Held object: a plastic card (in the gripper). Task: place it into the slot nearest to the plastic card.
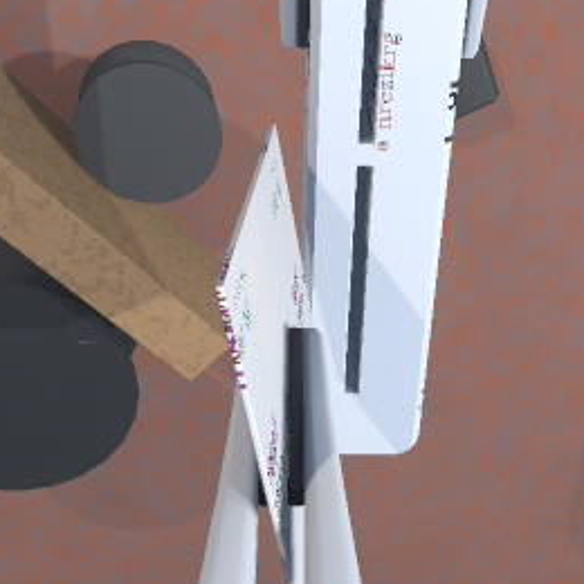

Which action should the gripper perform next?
Swing the plastic card's tail end 3 degrees right and 5 degrees away from the camera, pivoting on its tip. Turn it 12 degrees clockwise, as seen from its tail end. Move the plastic card 12.2 mm right and 11.4 mm away from the camera. Then push it straight in.
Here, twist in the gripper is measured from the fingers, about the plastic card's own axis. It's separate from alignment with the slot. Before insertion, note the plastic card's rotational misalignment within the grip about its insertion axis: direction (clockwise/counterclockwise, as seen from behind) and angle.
Counterclockwise, 11°
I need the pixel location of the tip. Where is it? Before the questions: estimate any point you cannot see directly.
x=297, y=252
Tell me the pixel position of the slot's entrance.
x=357, y=289
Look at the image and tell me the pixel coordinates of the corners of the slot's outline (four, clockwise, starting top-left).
x=356, y=166, x=371, y=167, x=357, y=394, x=344, y=394
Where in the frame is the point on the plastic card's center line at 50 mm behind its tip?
x=282, y=356
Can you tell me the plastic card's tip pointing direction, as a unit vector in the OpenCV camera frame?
[-0.05, -0.47, 0.88]
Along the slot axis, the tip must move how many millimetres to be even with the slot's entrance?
3.2 mm
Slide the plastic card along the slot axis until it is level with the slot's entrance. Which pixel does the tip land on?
x=297, y=245
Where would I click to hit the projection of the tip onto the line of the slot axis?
x=357, y=295
